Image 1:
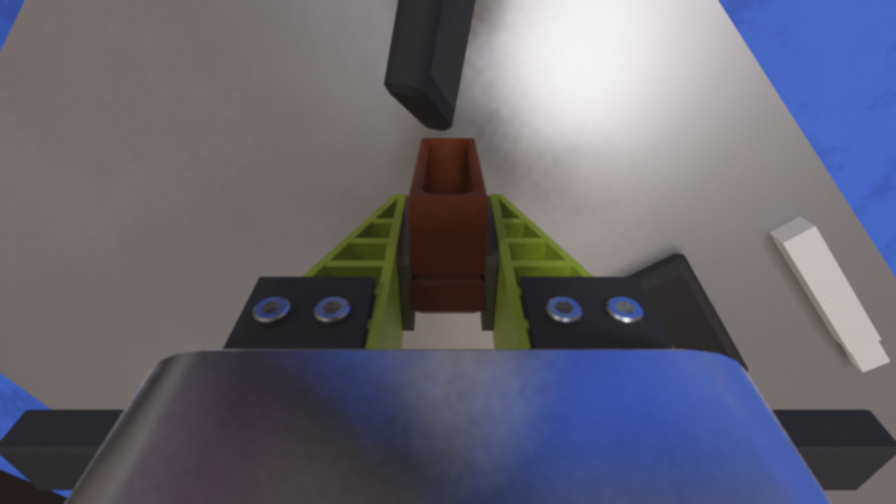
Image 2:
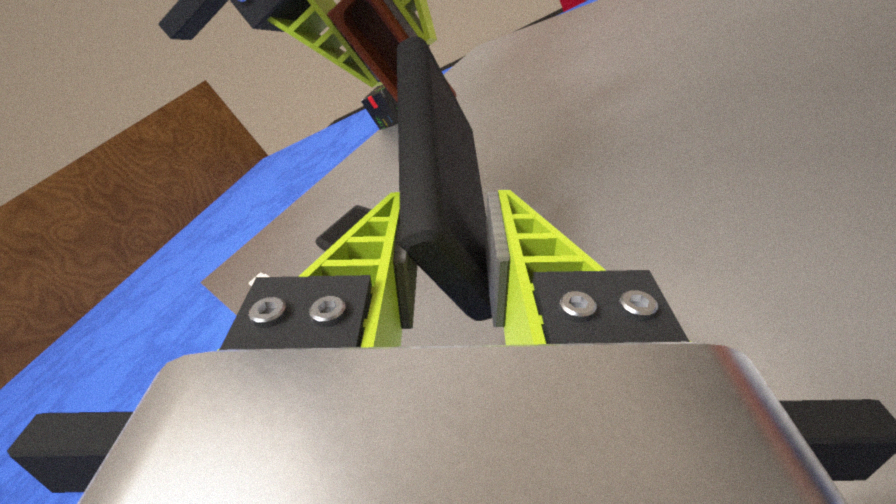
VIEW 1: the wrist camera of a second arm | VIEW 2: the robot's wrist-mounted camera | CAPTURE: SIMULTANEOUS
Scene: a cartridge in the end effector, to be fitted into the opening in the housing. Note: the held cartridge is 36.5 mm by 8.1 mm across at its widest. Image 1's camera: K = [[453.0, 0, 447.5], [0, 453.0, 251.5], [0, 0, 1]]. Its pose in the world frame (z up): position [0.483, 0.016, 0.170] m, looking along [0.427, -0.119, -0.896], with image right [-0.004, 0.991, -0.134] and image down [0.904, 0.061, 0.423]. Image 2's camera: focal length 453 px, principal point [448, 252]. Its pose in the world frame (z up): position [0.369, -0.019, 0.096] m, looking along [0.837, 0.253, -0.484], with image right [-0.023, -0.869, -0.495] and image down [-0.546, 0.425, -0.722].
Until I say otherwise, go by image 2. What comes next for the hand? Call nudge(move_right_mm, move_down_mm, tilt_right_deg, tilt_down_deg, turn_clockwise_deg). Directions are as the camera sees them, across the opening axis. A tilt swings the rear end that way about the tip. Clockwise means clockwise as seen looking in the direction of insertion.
nudge(-12.0, -6.3, -4, -24, -12)
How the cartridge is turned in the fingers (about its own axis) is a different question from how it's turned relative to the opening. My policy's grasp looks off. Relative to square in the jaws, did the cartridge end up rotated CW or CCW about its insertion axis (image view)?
CCW
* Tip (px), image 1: [421, 114]
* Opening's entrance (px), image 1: [448, 161]
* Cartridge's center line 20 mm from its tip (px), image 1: [438, 21]
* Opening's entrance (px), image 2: [395, 64]
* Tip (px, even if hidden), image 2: [437, 92]
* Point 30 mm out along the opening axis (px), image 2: [383, 86]
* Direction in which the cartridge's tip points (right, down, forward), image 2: [-0.07, -0.82, 0.57]
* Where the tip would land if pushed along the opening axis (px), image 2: [438, 87]
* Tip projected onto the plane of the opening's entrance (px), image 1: [422, 146]
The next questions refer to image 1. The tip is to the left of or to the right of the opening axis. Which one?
Left
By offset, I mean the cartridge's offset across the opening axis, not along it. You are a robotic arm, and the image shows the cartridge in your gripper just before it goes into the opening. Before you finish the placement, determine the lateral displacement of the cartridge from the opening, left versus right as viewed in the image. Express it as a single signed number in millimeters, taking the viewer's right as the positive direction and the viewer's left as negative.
-5.3 mm
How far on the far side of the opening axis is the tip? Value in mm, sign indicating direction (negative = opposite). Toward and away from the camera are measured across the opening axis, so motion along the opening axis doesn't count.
+12.5
